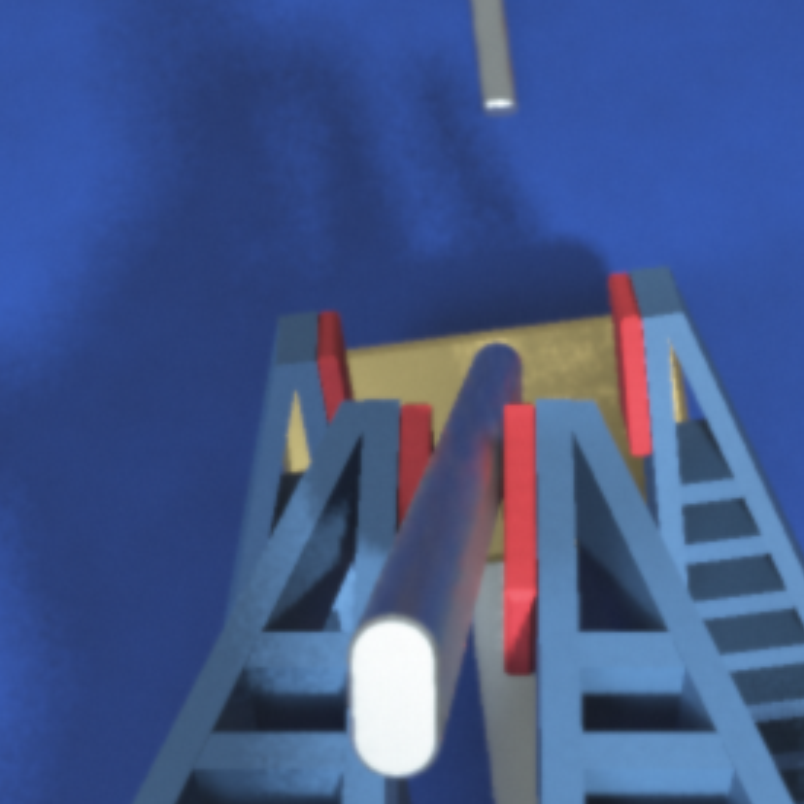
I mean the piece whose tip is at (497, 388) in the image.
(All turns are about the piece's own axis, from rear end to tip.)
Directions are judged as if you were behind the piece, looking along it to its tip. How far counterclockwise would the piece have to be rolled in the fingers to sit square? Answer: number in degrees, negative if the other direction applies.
-1
